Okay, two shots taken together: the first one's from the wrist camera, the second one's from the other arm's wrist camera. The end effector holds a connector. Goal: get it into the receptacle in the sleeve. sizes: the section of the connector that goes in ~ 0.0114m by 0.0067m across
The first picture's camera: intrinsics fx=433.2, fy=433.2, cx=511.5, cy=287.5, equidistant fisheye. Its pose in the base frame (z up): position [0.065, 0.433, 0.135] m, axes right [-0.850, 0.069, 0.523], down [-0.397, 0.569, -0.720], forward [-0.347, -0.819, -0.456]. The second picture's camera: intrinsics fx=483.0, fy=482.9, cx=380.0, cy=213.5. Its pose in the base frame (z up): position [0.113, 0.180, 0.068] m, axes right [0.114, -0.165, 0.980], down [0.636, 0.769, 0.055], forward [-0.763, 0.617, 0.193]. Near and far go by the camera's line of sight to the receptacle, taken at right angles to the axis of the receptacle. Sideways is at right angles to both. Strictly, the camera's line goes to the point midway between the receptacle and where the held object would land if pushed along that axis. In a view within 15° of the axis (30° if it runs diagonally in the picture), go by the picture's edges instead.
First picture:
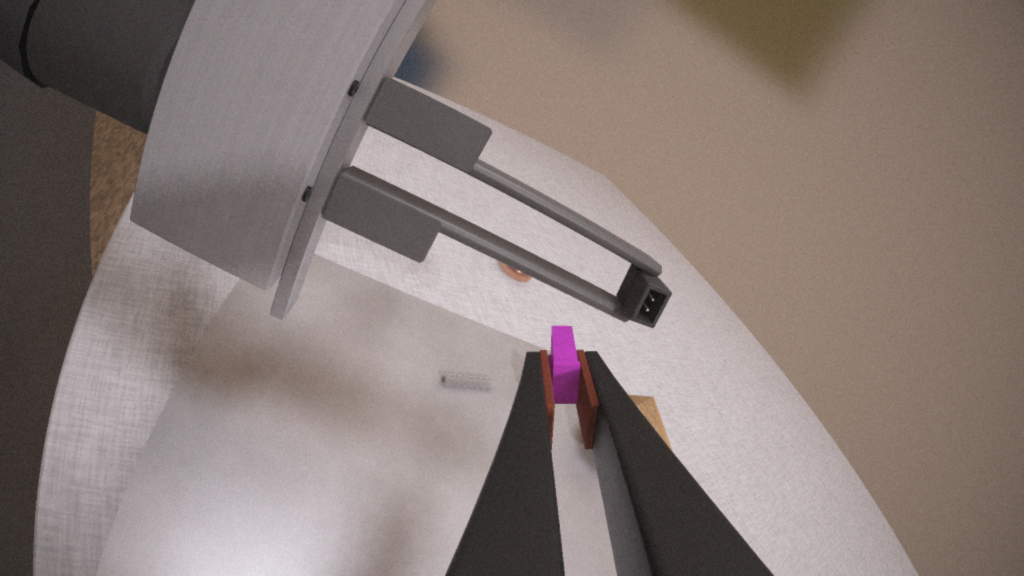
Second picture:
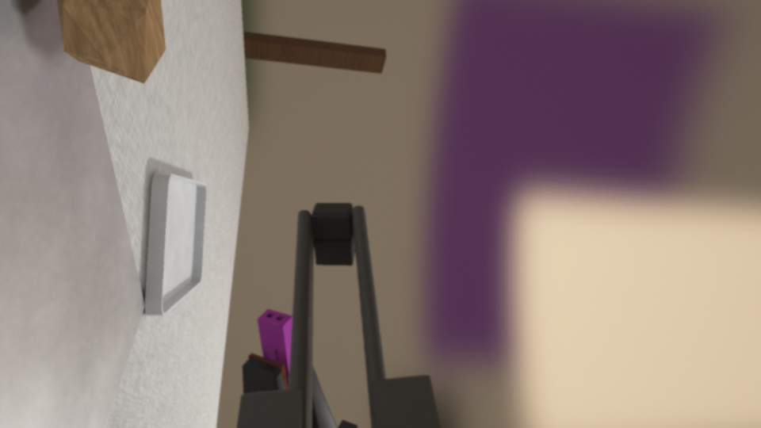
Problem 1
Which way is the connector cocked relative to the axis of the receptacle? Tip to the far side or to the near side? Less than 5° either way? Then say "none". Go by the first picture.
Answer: none
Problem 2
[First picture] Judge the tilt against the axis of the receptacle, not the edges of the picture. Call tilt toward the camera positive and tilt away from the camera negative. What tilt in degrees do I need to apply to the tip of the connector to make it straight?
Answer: +2°
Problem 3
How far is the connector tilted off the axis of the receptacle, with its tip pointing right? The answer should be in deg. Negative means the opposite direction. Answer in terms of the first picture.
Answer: 2
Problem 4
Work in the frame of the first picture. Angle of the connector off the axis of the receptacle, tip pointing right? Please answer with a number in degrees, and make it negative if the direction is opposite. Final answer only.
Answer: 2
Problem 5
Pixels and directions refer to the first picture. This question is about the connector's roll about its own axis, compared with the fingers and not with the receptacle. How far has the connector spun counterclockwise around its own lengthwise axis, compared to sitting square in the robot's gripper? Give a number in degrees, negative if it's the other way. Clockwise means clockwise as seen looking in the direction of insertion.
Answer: 0
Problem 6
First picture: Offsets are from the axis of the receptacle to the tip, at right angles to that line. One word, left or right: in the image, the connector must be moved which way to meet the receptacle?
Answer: right
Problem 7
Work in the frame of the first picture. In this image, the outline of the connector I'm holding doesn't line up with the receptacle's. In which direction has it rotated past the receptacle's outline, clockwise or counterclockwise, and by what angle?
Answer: Counterclockwise, 21°.
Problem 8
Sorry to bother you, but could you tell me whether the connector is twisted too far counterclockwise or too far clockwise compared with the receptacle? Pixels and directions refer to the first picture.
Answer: Counterclockwise
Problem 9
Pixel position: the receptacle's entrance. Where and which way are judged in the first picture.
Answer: (651, 306)
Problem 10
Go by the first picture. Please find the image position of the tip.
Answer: (561, 340)
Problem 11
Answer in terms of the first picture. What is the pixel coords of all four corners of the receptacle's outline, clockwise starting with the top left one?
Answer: (650, 288), (667, 295), (652, 324), (635, 317)
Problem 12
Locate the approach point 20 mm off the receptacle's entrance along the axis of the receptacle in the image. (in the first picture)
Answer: (669, 332)
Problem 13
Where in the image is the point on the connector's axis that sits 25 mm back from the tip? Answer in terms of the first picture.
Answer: (565, 381)
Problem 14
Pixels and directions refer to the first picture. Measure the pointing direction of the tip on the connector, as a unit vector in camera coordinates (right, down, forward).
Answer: [0.05, -0.35, 0.93]
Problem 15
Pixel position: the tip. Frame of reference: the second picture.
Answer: (275, 316)
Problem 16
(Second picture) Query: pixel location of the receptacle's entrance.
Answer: (335, 258)
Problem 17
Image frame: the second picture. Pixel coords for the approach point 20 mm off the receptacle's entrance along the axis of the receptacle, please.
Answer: (338, 296)
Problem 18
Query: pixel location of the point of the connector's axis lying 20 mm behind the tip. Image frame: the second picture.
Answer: (280, 357)
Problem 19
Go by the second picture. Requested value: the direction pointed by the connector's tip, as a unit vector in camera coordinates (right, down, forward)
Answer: [-0.01, -0.89, -0.45]
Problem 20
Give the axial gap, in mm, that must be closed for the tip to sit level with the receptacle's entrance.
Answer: 8 mm
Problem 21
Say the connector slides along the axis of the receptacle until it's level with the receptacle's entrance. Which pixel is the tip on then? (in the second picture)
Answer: (272, 300)
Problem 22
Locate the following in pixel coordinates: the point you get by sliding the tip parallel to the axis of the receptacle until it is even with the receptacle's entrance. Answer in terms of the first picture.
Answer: (558, 330)
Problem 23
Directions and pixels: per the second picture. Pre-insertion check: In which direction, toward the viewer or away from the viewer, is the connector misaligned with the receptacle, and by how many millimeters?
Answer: Toward the viewer, 21 mm
